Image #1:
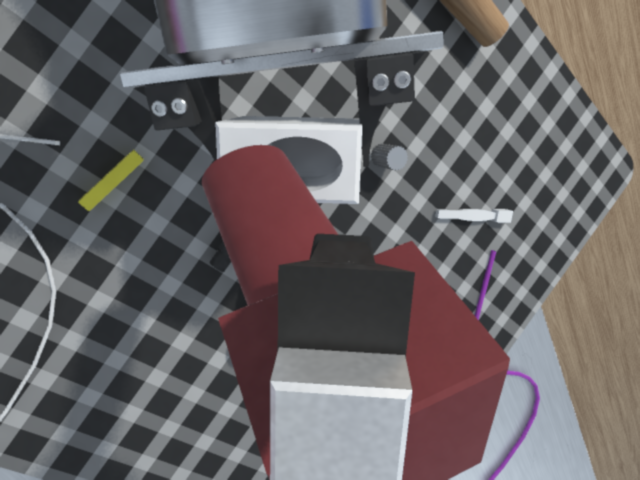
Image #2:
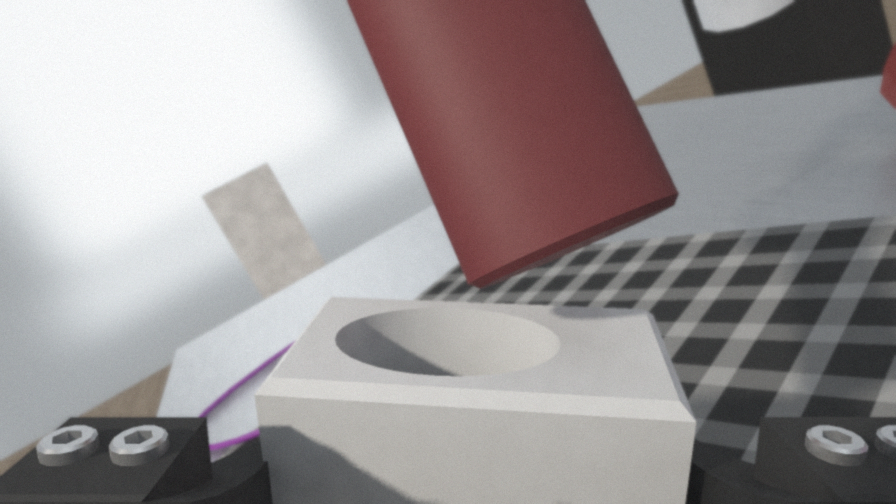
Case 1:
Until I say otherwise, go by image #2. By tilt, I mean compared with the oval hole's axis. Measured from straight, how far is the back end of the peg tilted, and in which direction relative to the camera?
25°, away from the camera
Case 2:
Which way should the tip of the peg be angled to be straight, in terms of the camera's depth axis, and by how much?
Away from the camera, 25°
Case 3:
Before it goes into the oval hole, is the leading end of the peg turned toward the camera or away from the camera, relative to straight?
toward
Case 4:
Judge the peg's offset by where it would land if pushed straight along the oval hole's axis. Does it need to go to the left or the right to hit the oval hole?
left
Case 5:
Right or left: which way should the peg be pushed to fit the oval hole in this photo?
It should be pushed to the left.
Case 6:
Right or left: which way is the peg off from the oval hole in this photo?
It's off to the right.
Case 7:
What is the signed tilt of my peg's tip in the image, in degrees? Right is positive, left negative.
25°
